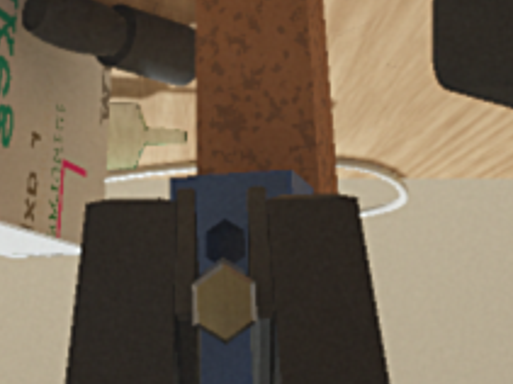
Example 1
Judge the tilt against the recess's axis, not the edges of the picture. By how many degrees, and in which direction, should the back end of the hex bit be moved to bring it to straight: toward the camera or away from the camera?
16°, away from the camera

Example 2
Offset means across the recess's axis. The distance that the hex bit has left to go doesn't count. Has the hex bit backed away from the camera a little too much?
No

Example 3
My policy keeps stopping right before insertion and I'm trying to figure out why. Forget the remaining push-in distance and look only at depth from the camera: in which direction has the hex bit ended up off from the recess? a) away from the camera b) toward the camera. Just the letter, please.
b

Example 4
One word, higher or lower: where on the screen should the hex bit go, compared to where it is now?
higher

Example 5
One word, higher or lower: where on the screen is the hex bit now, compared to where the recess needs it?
lower
